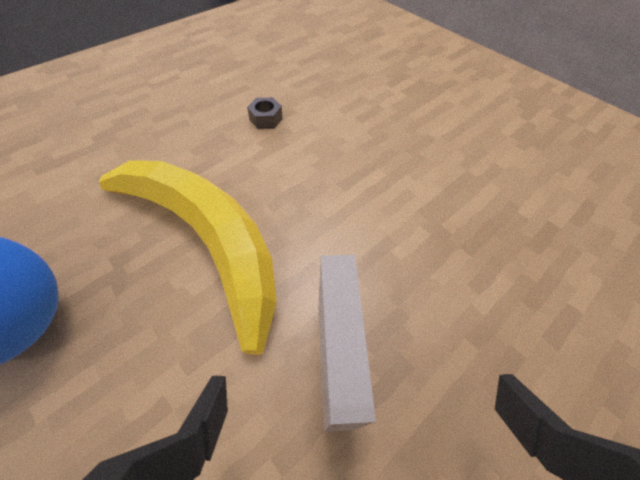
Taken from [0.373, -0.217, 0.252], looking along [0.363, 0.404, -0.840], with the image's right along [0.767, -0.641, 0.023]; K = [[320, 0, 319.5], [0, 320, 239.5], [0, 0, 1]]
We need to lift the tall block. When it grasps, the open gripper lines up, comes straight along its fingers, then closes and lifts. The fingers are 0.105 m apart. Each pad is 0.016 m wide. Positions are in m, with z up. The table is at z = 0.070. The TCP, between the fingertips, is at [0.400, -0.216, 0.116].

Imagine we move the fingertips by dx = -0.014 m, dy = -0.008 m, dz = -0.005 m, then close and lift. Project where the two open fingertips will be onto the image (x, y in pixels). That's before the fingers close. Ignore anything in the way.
[208, 439] and [487, 437]

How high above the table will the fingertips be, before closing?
0.042 m

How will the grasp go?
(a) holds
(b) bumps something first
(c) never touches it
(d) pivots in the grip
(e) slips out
a
